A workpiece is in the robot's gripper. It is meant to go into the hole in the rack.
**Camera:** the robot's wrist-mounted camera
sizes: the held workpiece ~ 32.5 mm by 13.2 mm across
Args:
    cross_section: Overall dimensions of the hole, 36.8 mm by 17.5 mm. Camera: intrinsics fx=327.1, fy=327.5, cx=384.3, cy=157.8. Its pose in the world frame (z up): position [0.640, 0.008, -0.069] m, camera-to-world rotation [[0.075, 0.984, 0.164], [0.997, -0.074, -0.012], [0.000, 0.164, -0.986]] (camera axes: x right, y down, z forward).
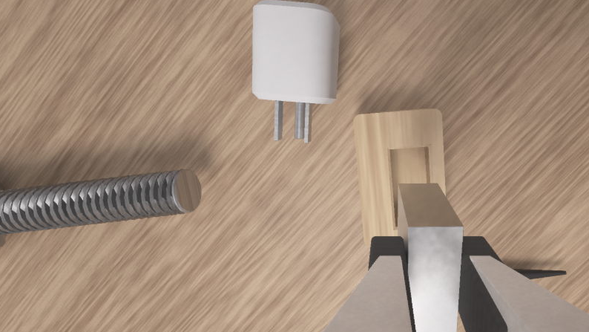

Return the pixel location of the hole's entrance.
(411, 188)
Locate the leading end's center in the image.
(416, 228)
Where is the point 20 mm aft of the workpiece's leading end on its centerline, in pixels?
(425, 259)
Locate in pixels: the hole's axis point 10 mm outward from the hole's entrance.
(413, 194)
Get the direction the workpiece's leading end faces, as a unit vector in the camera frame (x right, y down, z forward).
[-0.03, -0.24, 0.97]
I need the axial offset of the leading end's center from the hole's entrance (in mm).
38.3
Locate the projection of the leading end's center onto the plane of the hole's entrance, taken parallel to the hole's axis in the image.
(408, 196)
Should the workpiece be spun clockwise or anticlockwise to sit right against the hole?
anticlockwise
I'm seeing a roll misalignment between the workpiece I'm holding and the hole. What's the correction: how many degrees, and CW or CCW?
4° CCW
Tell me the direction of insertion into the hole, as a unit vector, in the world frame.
[0.00, 0.00, -1.00]
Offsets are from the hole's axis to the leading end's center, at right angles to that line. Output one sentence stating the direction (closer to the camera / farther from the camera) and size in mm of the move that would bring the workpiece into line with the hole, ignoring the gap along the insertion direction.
Move it 3.6 mm closer to the camera.
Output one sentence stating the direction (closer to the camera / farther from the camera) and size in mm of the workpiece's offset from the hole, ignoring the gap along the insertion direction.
The workpiece is 3.6 mm farther from the camera.
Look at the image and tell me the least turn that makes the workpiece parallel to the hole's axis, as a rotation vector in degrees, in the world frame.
[2, -5, 0]
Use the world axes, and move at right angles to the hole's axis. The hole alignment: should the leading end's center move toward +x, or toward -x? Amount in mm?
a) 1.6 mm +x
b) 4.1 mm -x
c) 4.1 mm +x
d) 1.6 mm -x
b
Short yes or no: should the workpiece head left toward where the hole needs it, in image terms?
No
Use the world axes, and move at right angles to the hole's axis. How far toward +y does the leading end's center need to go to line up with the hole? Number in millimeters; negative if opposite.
1.7
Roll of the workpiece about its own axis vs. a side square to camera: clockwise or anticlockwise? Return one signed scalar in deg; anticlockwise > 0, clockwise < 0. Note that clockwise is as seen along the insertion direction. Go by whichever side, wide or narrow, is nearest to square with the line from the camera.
-16
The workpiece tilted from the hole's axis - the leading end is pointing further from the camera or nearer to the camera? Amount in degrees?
5° nearer
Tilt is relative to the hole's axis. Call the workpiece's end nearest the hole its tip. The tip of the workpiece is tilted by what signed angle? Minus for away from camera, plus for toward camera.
+5°
